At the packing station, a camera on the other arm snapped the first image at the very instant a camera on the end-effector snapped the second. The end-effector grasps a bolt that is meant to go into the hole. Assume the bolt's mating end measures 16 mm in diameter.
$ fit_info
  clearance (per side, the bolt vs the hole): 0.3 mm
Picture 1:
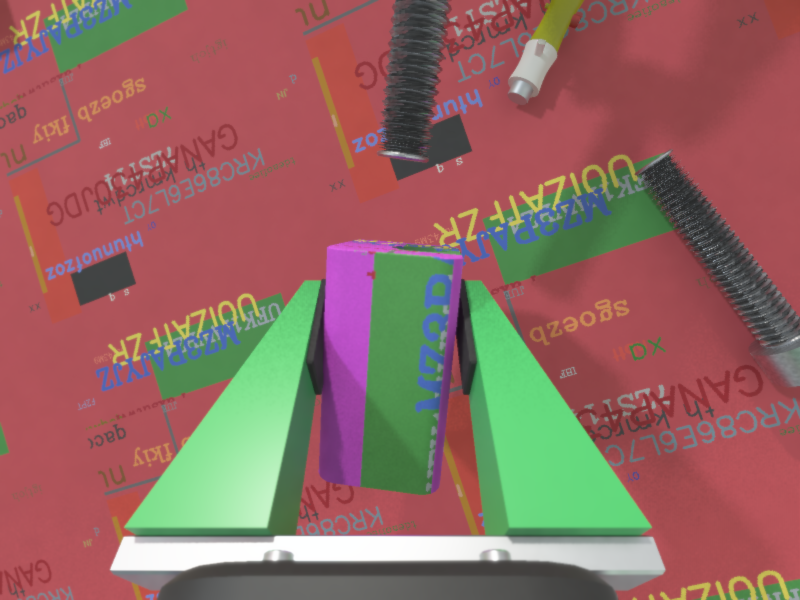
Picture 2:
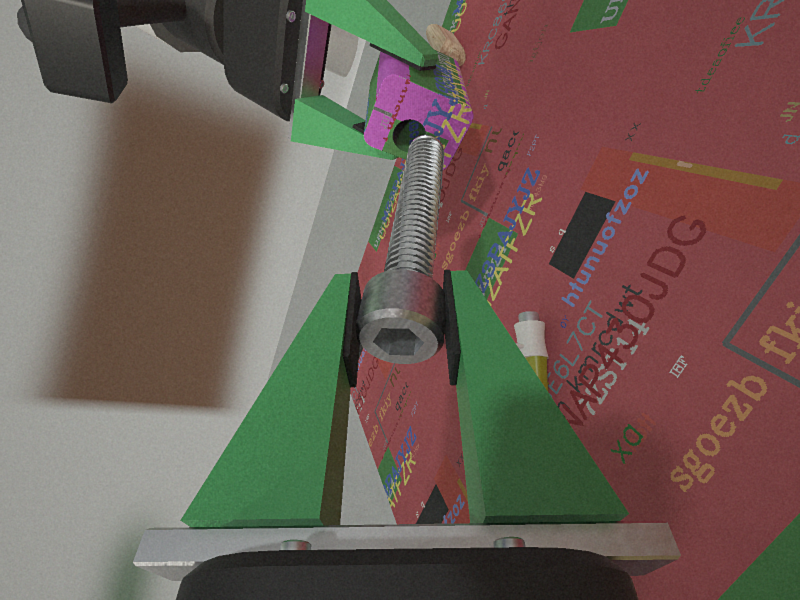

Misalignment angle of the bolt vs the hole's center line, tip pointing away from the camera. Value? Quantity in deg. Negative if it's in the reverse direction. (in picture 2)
-1
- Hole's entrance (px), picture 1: (419, 249)
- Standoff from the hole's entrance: 2.55 cm

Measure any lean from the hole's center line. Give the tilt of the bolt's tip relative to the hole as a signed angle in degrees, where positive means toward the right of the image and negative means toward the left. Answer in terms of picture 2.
+7°

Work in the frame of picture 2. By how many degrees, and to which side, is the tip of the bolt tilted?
7° to the right
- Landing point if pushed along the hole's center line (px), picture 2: (423, 125)
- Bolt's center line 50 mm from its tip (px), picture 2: (415, 223)
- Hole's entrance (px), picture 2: (409, 136)
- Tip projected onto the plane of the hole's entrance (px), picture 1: (396, 246)
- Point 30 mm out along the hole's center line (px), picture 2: (410, 167)

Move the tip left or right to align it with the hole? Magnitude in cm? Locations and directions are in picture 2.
Left, 0.73 cm

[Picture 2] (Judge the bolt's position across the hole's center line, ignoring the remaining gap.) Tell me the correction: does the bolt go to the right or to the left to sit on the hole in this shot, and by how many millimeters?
To the left, 7.3 millimeters
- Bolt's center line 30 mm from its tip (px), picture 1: (417, 43)
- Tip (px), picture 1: (402, 159)
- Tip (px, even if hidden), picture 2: (426, 151)

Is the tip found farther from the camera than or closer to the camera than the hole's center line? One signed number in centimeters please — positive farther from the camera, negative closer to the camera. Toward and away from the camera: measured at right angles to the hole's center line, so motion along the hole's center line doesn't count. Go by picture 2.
-0.45

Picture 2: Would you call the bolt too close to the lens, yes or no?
Yes
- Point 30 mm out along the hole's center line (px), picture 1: (428, 141)

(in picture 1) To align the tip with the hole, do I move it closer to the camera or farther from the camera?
Closer

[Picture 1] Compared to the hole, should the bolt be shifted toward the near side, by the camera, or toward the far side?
Toward the near side, 4.9 mm.

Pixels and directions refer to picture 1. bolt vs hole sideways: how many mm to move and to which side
7.0 mm, right

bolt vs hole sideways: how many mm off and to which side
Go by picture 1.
7.0 mm, left
